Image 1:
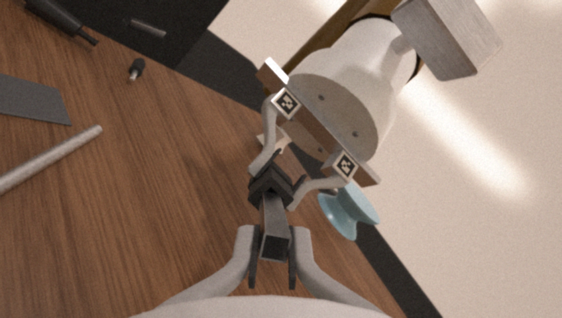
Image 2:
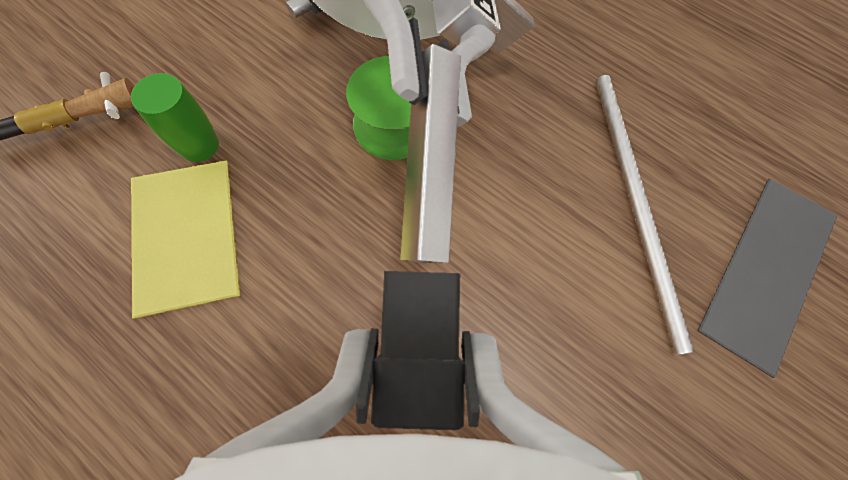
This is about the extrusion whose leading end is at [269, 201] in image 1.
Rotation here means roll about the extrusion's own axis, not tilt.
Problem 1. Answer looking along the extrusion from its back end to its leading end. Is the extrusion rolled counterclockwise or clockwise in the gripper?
clockwise
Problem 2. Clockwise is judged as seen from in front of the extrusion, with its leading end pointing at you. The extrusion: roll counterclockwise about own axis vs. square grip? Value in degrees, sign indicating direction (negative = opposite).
+10
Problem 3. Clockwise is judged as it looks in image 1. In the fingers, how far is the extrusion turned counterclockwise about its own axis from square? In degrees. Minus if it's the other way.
-10
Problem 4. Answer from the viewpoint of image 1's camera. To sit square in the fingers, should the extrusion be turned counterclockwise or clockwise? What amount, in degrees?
10° counterclockwise
